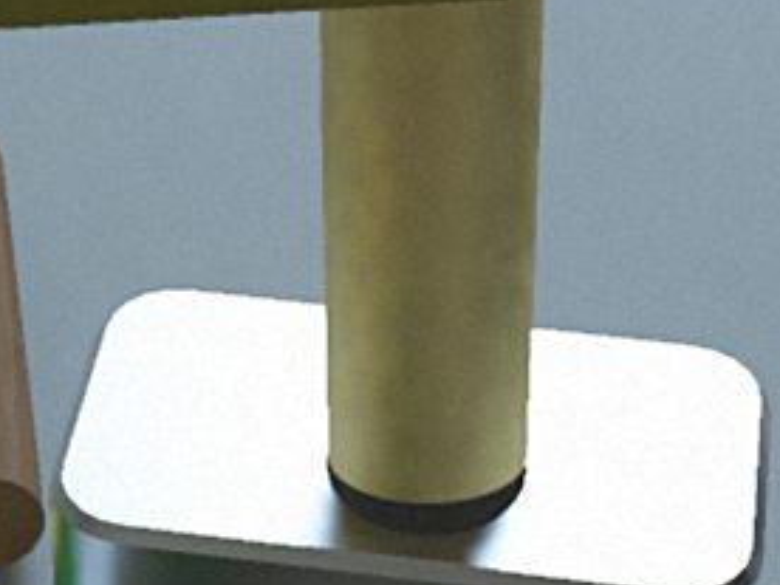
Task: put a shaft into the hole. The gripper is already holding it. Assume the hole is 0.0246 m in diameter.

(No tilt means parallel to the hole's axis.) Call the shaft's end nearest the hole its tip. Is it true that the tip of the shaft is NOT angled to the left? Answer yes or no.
yes
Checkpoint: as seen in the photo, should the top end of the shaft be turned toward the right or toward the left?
right
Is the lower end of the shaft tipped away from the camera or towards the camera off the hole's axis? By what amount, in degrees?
towards, 11 deg
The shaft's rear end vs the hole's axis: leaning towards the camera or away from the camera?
away
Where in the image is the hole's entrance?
(426, 466)
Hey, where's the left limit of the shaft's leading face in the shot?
(326, 448)
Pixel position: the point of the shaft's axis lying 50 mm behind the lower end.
(431, 54)
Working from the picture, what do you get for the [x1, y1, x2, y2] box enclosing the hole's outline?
[324, 400, 527, 535]
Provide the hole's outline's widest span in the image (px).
203 px
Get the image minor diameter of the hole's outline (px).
134 px
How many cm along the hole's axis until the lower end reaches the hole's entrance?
0.25 cm
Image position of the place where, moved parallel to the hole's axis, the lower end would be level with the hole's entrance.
(426, 466)
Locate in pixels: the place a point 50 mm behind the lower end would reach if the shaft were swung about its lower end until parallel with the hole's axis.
(456, 97)
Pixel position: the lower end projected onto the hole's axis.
(427, 450)
